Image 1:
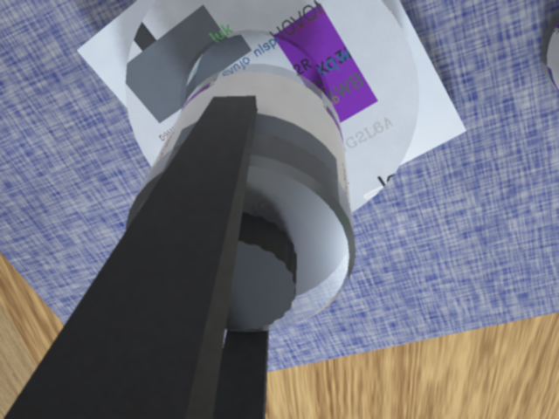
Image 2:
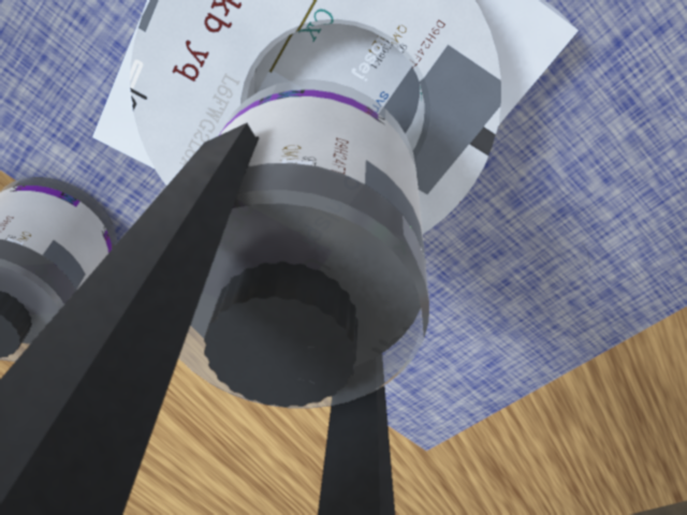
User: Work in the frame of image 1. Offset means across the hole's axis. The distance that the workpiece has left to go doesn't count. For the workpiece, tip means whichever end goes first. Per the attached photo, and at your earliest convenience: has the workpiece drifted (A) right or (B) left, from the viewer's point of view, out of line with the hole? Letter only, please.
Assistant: A
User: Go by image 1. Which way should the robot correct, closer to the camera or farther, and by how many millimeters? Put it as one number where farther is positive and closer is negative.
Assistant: +2.7 mm
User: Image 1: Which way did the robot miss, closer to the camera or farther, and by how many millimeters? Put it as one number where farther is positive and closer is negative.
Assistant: -2.7 mm
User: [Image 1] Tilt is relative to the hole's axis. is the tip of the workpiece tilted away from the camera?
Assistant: no
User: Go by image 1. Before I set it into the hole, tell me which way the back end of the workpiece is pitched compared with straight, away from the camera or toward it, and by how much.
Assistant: Away from the camera by 2°
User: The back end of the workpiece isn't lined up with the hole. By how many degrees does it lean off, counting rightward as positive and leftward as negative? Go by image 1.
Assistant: +2°
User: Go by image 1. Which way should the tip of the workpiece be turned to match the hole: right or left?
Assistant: Right
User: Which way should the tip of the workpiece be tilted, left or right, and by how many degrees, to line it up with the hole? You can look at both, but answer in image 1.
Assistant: Right, 2 degrees
